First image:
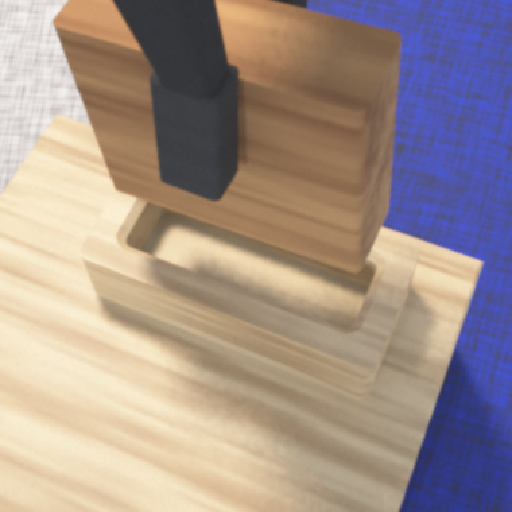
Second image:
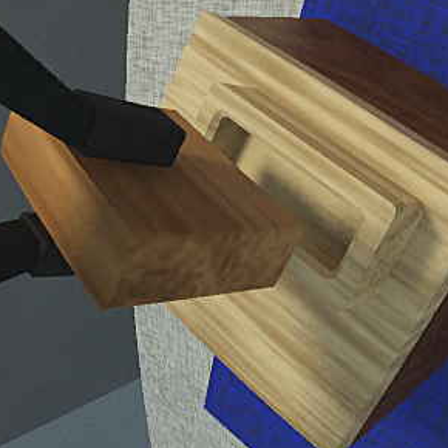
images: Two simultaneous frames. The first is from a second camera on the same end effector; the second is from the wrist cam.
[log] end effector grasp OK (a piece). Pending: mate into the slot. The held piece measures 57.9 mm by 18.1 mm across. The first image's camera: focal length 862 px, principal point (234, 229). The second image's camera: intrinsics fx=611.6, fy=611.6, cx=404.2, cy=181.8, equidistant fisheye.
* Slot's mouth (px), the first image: (248, 249)
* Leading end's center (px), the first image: (247, 196)
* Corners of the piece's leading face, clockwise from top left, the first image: (150, 129), (391, 205), (359, 275), (111, 189)
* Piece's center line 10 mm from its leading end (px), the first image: (242, 168)
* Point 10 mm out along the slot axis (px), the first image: (247, 228)
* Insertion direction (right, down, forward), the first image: [0.04, 0.52, 0.86]
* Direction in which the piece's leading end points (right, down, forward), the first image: [0.11, 0.55, 0.83]
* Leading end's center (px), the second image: (217, 191)
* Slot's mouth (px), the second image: (270, 189)
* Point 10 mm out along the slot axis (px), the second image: (248, 190)
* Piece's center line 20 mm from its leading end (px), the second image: (157, 189)
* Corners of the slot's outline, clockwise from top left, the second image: (219, 113), (361, 217), (330, 275), (196, 165)
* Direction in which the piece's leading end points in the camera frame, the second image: [0.47, 0.04, 0.88]
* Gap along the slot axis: 23 mm
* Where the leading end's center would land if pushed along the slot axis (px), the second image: (271, 190)
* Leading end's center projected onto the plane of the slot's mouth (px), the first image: (249, 250)

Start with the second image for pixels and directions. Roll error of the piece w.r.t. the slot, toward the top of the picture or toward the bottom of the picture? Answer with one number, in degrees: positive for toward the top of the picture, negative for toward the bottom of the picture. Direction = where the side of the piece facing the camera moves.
-1

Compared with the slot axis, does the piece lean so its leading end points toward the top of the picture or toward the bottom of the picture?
Down

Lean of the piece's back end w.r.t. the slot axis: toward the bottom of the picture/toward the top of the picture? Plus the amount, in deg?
3 deg up

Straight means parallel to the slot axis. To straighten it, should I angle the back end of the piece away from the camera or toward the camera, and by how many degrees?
Toward the camera, 3 degrees

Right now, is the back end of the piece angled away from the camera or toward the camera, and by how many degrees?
Away from the camera, 3 degrees

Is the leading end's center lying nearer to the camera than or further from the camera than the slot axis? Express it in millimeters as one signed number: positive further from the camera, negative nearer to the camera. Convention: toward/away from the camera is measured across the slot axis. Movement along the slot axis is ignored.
0

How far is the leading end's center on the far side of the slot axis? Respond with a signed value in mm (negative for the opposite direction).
0
